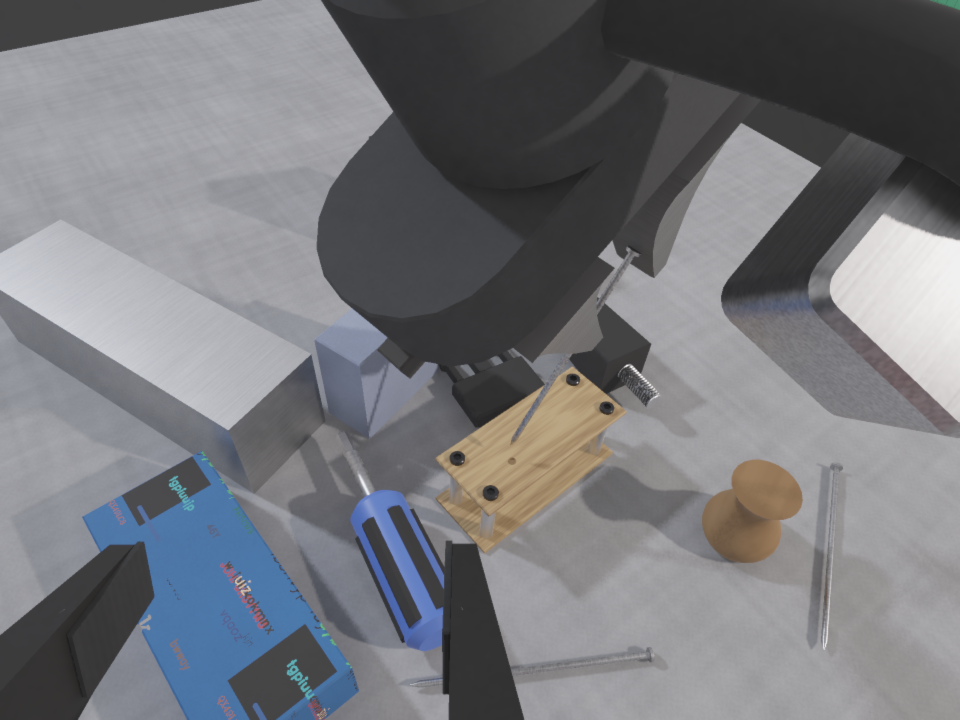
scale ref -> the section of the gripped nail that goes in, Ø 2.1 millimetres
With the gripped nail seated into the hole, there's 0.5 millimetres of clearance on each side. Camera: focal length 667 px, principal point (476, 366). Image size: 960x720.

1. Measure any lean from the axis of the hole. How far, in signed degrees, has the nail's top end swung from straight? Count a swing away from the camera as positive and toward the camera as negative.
+21°
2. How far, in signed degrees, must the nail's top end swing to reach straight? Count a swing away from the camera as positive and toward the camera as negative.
-21°
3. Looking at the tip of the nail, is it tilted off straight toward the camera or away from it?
Toward
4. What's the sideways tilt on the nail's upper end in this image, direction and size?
Right, 21°
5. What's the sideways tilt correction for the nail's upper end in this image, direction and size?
Left, 21°
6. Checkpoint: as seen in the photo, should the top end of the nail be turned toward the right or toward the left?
left
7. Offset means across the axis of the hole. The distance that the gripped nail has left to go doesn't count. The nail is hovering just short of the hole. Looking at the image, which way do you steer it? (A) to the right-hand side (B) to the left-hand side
A
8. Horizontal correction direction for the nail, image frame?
right
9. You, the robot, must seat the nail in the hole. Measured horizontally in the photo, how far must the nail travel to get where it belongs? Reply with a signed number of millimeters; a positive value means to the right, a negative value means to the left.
+1.3 mm
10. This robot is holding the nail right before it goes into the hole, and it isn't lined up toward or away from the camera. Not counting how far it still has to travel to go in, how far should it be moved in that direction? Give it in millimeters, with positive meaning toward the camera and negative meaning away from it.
+2.2 mm
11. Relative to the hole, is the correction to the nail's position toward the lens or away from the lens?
Toward the lens
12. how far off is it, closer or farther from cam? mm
farther, 2.2 mm
